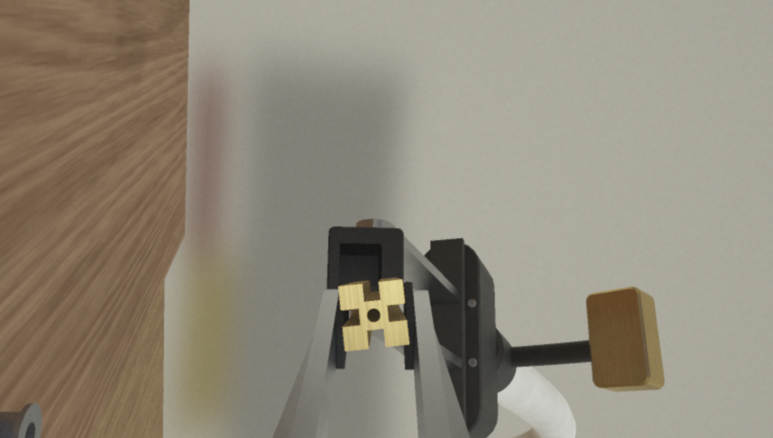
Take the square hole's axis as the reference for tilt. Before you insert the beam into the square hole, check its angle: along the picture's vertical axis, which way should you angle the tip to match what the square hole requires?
Down

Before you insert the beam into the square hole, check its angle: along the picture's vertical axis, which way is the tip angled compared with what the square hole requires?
Up

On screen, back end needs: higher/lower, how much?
Higher, 12°

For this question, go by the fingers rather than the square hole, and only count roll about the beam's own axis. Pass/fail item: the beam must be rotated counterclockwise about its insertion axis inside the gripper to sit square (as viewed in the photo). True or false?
False

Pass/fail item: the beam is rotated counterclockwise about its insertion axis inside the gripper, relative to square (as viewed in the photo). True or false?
True

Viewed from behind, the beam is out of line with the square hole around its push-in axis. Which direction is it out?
Counterclockwise

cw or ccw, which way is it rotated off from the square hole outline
ccw

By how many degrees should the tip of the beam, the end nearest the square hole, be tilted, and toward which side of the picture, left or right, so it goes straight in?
4° to the left

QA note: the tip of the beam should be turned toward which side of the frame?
Left

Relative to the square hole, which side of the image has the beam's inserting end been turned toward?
Right

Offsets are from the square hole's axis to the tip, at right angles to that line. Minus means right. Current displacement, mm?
-6.1 mm

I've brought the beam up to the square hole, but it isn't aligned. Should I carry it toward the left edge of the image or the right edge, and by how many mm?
The left edge, 6.1 mm

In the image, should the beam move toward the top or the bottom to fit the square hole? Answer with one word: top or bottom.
top

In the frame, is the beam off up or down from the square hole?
down
